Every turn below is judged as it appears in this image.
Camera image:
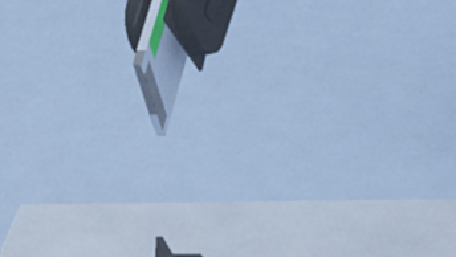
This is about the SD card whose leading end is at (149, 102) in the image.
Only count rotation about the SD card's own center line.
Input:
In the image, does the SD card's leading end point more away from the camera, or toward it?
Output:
Toward
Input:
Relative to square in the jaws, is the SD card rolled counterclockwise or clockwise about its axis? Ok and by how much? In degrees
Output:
Clockwise, 17 deg
